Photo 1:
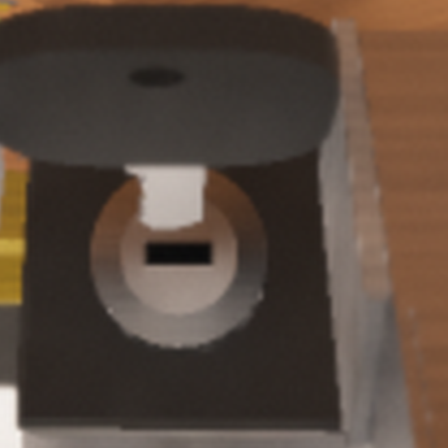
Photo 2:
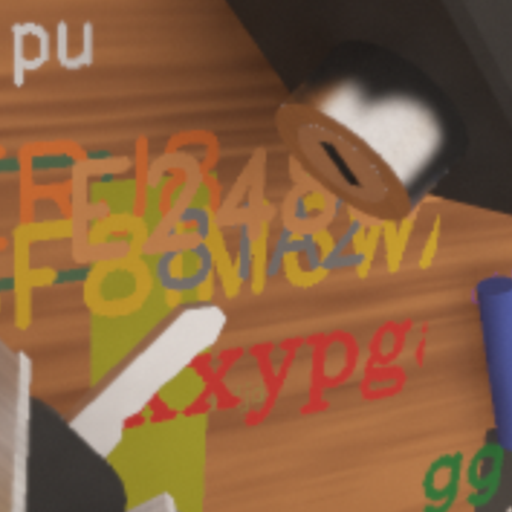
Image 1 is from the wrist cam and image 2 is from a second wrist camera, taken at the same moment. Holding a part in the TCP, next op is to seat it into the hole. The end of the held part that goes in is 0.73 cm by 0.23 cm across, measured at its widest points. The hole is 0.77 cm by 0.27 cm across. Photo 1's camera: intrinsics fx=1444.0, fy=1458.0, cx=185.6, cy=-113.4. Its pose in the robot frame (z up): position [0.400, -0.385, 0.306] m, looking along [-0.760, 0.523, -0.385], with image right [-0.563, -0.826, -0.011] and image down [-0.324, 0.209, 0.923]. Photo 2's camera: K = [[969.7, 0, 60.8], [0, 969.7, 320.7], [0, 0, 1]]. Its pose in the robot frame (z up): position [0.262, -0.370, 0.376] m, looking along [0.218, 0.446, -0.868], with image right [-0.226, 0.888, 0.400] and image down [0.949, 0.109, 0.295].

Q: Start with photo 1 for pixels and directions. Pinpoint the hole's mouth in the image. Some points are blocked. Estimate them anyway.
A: x=179, y=253
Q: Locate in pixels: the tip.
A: x=164, y=216
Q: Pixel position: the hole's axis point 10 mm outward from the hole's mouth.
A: x=176, y=238
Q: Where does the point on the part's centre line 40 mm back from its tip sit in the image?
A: x=157, y=74
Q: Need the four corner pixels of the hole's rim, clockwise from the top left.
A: x=145, y=240, x=212, y=241, x=212, y=266, x=144, y=265
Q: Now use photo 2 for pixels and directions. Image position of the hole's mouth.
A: x=340, y=164
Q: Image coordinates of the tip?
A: x=217, y=309
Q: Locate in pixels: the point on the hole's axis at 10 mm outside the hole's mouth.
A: x=286, y=224
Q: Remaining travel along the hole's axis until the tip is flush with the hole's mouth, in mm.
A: 23 mm
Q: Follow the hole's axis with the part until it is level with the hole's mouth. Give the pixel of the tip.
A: x=343, y=168
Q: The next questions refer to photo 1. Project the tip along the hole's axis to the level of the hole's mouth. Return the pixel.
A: x=172, y=253
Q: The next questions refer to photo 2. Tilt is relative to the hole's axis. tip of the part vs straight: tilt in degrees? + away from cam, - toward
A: -3°
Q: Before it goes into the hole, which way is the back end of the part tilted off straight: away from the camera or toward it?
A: The back end is tilted 3° away from the camera.
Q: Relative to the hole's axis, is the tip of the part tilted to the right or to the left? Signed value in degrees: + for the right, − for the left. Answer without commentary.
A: 4
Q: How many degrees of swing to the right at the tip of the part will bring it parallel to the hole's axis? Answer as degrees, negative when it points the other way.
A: -4
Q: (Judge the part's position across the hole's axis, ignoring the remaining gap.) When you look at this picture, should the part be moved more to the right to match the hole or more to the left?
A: left
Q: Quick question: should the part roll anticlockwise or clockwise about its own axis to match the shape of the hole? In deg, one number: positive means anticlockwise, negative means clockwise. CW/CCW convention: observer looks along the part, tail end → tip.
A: -1
